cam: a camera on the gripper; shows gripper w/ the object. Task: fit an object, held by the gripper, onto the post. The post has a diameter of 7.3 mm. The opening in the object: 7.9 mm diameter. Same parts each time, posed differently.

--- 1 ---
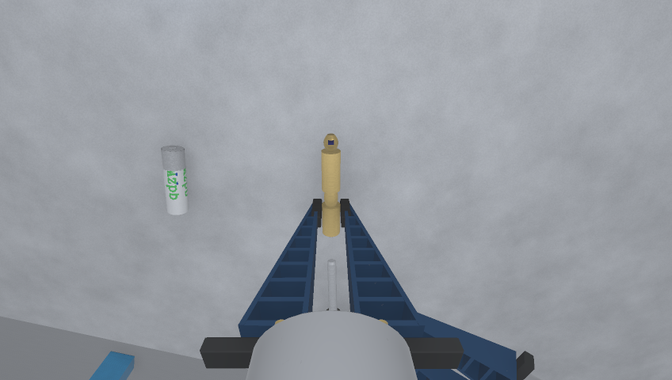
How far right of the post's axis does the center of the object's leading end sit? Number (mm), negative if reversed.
+0.3

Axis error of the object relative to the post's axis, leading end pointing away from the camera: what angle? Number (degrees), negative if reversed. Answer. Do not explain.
+2
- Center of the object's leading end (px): (331, 231)
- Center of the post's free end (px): (331, 260)
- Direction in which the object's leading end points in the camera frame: [0.01, 0.88, 0.47]

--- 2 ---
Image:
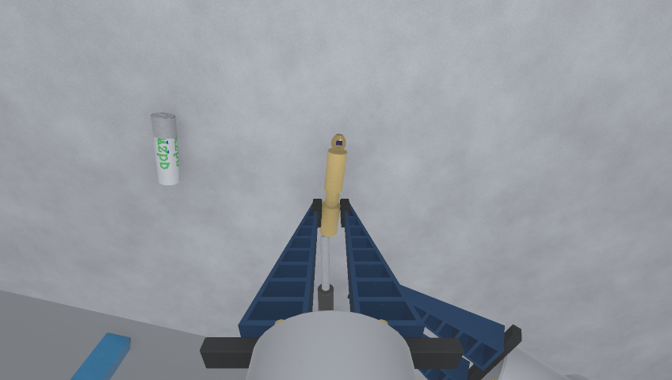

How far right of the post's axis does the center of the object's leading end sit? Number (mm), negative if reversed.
+2.7
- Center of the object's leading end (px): (328, 231)
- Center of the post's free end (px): (324, 235)
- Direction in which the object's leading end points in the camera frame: [-0.10, 0.88, 0.47]

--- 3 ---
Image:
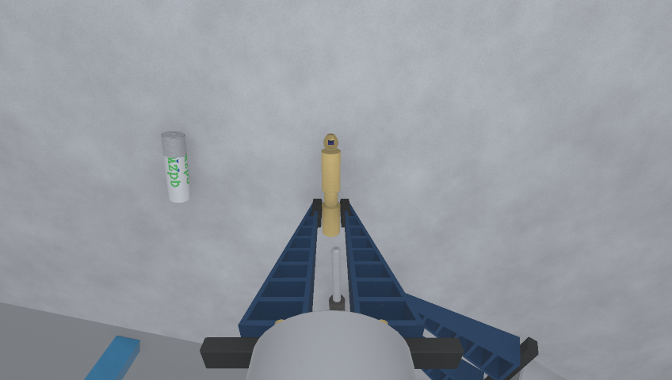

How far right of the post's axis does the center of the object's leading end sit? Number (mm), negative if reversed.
-3.3

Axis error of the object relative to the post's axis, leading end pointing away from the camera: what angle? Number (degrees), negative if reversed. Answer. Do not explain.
0
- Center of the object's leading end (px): (331, 231)
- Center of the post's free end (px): (335, 248)
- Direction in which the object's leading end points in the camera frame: [0.01, 0.88, 0.47]

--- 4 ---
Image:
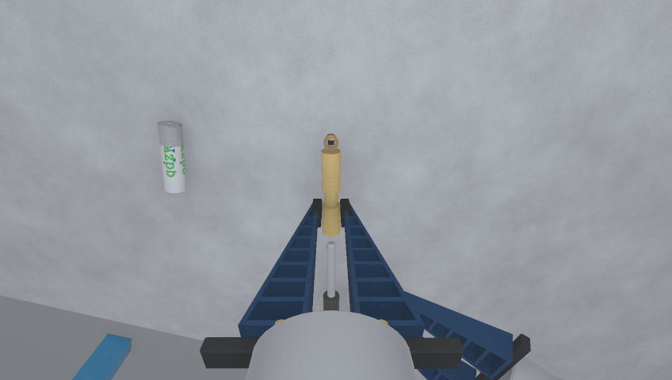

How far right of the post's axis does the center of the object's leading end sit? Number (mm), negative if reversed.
0.0

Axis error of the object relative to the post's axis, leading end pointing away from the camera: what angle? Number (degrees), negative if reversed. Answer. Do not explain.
0
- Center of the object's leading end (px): (331, 231)
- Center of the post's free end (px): (331, 242)
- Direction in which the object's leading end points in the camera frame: [0.01, 0.88, 0.47]

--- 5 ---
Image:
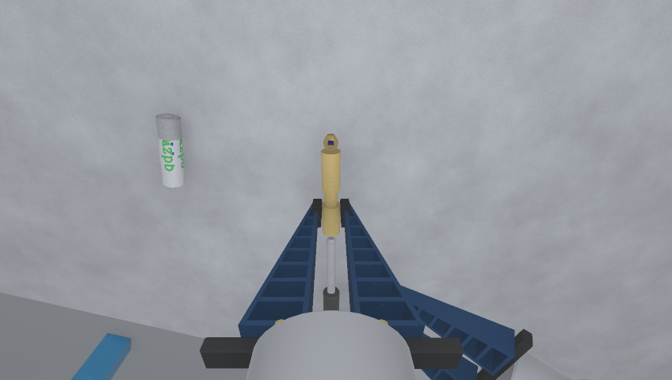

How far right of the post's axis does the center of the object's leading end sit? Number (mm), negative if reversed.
0.0

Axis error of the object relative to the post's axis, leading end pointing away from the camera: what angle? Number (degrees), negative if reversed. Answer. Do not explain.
0
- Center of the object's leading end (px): (331, 231)
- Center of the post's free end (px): (331, 238)
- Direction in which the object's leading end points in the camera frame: [0.01, 0.88, 0.47]

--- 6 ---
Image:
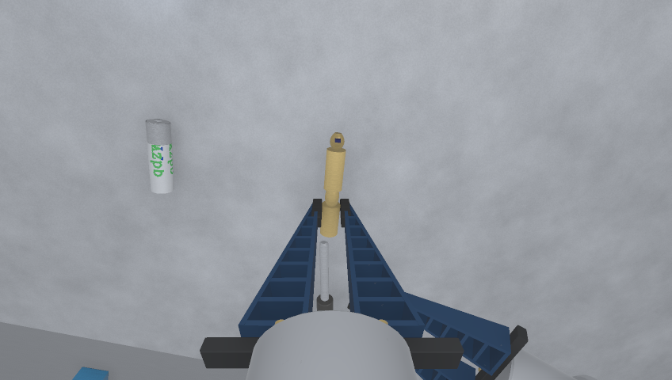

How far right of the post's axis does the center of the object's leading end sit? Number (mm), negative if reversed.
+4.0

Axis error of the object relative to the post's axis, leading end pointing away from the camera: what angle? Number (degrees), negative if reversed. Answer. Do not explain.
0
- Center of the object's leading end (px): (328, 232)
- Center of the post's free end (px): (323, 242)
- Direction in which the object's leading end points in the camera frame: [-0.08, 0.91, 0.41]

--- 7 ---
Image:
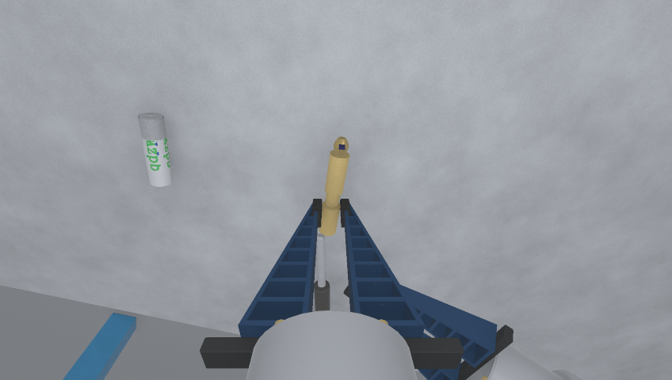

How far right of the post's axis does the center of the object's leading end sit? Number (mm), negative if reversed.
+5.7

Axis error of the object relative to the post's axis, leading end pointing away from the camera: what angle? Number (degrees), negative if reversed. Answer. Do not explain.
+1
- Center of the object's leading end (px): (327, 230)
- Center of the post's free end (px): (320, 235)
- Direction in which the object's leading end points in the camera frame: [-0.13, 0.83, 0.54]

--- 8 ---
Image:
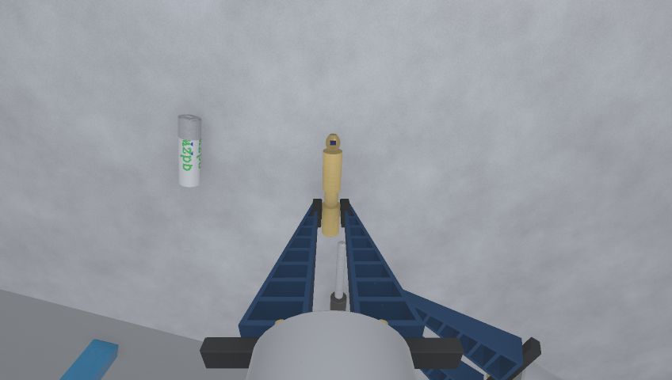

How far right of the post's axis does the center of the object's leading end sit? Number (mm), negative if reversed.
-9.7

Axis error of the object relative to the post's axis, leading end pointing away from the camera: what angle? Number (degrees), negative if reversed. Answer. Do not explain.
+2
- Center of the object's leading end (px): (330, 231)
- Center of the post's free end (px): (342, 242)
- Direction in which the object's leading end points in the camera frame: [-0.02, 0.88, 0.47]
